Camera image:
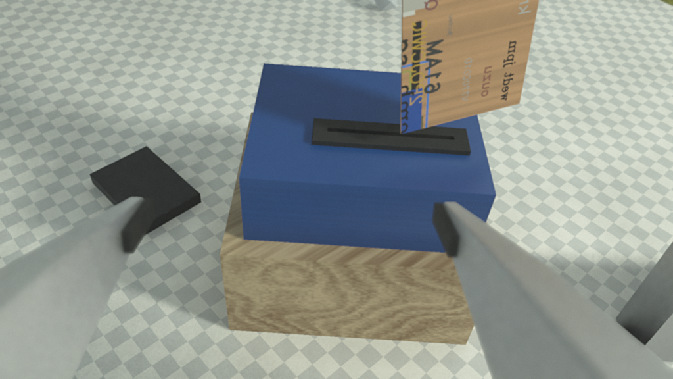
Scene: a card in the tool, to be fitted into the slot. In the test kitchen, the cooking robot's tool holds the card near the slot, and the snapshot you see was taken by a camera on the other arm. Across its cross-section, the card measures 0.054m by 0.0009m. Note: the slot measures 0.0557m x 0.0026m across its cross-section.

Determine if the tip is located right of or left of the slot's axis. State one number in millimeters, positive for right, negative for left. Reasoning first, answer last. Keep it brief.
Tip at (460, 118), slot at (390, 133)
Gap along the axis ≈ 12.9 mm
Pushed straight in, it lands at (454, 141)
Its miss has a component of 63.7 px right
Scale that way ≈ 2.32 px/mm
Offset = 63.7 / 2.32 = 27.5 mm
=> 27.5
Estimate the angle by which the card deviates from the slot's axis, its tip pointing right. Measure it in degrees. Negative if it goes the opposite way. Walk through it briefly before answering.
Tip at (460, 118)
50 mm back along its center line: (472, 6)
If it were straight, that would be at (491, 7)
The difference has a component of 18.6 px left
At about 2.85 px/mm, that's 18.6 / 2.85 = 6.5 mm
Its upper end leans asin(6.5 / 50) = 7° that way, so its tip points right
=> 7
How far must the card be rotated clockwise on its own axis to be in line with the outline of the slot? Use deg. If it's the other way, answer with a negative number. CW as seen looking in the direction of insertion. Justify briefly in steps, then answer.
Across its tip, its midline runs from (403, 133) to (516, 104)
Matched to the slot, that would run from (399, 120) to (523, 116)
So it's rolled about 19° counterclockwise
=> 19
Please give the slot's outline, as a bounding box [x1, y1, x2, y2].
[327, 127, 454, 139]
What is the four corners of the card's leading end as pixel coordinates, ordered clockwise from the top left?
(403, 132), (515, 103), (516, 104), (404, 133)
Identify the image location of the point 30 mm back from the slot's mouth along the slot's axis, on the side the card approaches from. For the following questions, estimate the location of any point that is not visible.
(400, 75)
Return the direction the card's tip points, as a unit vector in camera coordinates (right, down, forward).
[0.08, 0.71, 0.70]
